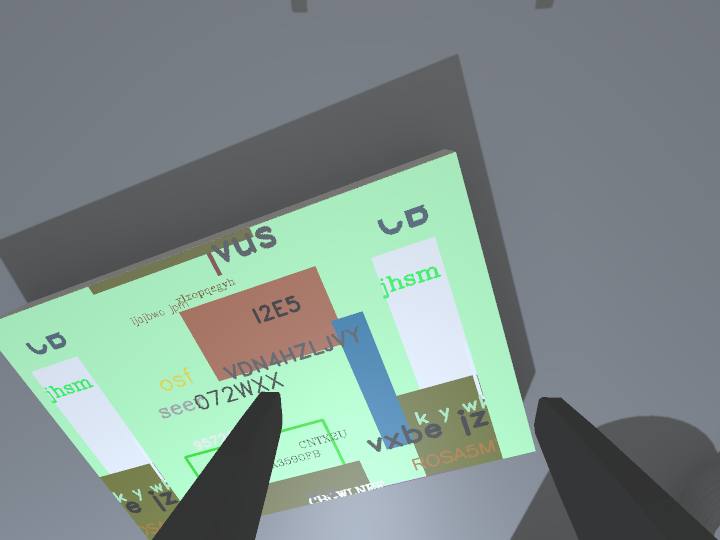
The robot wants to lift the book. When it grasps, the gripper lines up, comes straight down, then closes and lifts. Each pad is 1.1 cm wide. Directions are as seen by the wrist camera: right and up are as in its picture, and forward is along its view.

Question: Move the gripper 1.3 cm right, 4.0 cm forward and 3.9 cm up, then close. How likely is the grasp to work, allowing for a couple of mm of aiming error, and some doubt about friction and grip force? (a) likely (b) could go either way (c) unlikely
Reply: c

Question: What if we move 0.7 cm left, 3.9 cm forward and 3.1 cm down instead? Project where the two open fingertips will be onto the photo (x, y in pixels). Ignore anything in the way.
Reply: [284, 448] and [469, 453]

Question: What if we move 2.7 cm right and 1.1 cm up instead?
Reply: [375, 366] and [632, 371]

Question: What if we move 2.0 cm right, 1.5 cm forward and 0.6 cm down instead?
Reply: [353, 409] and [578, 414]

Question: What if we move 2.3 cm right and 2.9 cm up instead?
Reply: [362, 305] and [618, 308]

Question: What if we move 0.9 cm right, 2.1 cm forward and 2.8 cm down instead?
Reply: [320, 467] and [532, 473]

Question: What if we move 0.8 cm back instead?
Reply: [275, 417] and [551, 423]

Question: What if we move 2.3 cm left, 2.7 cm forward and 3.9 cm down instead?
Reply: [233, 487] and [434, 493]

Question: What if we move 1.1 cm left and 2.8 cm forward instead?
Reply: [266, 377] and [466, 381]
